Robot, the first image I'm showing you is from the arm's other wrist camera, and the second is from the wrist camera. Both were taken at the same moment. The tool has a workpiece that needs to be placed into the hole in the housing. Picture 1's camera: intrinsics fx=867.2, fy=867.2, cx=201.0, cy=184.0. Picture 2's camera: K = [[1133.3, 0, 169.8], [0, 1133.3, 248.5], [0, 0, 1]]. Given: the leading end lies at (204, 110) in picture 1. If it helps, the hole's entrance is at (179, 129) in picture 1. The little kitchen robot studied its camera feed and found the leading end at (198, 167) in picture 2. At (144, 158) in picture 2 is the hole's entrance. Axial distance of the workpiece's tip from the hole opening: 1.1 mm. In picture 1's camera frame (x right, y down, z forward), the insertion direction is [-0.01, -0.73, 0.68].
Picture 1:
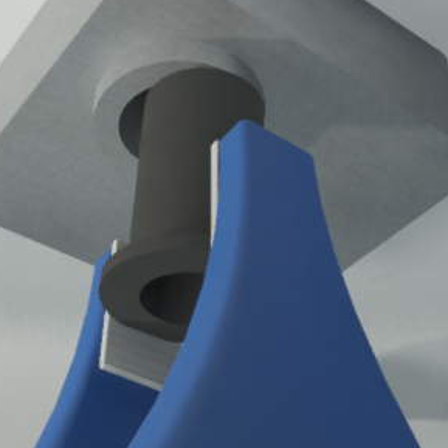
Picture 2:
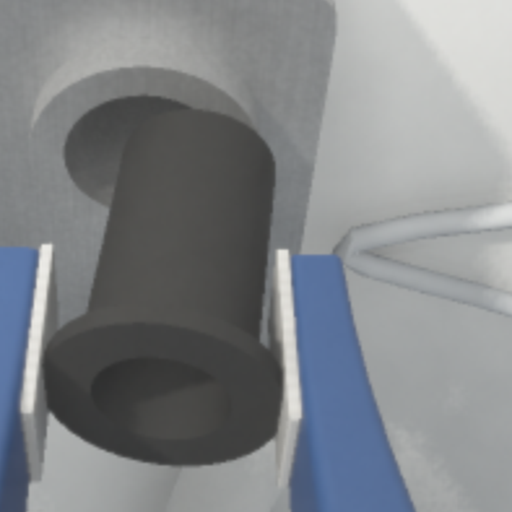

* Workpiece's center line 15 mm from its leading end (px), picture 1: (199, 198)
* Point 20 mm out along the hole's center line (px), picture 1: (178, 237)
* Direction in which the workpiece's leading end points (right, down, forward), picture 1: [0.05, -0.80, 0.60]
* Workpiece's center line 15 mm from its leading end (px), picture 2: (181, 274)
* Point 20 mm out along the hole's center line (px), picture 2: (138, 301)
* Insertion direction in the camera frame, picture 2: [0.01, -0.74, 0.68]
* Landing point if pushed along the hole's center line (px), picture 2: (198, 160)
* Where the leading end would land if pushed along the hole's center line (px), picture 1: (204, 104)
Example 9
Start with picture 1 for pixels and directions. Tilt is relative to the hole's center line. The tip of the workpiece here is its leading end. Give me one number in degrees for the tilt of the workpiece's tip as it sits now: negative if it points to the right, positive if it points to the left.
-3°
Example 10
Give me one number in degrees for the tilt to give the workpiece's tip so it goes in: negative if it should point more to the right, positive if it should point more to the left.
+3°
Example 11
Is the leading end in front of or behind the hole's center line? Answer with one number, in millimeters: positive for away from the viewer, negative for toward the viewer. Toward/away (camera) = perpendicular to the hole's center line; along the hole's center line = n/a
-4.6
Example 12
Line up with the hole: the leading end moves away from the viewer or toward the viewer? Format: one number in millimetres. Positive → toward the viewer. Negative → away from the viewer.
-4.6
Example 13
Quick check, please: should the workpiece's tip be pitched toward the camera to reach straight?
No
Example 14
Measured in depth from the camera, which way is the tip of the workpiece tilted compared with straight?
Toward the camera
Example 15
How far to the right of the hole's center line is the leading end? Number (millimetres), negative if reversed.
3.5
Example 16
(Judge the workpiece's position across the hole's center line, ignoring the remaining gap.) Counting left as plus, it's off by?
-3.5 mm
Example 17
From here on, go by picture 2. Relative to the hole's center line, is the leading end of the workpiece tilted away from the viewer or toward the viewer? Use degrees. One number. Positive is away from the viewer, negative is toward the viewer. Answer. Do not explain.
-1
